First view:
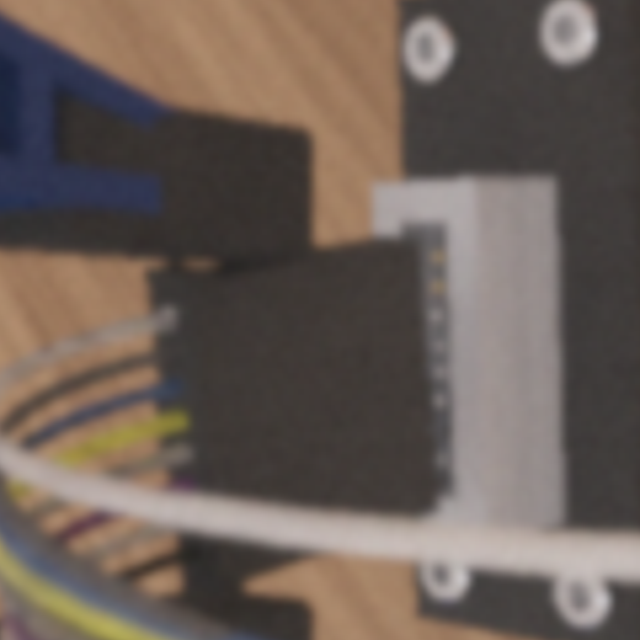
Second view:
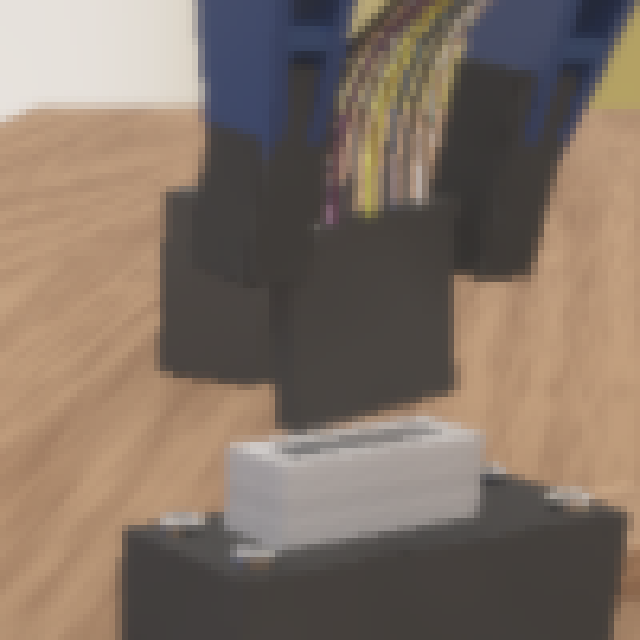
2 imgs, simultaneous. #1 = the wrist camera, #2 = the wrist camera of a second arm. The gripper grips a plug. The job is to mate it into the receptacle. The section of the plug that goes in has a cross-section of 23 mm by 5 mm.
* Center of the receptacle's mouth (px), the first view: (427, 360)
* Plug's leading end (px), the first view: (412, 373)
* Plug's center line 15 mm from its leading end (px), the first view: (269, 412)
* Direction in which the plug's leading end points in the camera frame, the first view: [0.69, -0.19, 0.70]
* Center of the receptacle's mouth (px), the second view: (357, 440)
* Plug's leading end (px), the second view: (366, 411)
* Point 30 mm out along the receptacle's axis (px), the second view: (378, 182)
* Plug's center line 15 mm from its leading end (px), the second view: (362, 285)
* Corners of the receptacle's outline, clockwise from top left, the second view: (266, 447), (419, 424), (447, 432), (293, 457)
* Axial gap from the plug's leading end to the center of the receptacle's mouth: 4.0 mm
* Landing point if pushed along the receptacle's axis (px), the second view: (363, 444)
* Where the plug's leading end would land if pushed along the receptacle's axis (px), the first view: (445, 369)

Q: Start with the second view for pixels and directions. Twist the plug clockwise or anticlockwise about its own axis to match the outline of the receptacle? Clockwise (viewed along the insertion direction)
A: Anticlockwise

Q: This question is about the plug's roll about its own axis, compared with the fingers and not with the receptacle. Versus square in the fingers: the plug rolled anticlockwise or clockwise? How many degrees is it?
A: 5.1° clockwise

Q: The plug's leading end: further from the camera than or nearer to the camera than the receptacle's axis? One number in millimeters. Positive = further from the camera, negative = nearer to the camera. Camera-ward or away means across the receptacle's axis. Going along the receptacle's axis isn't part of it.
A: -2.1

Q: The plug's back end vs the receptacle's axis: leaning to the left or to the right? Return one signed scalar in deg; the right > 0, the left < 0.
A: -6.5

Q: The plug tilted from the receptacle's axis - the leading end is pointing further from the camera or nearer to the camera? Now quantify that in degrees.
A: 2.6° further

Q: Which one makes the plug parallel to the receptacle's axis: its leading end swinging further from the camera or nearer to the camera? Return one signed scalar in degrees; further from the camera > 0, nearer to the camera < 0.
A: -2.6
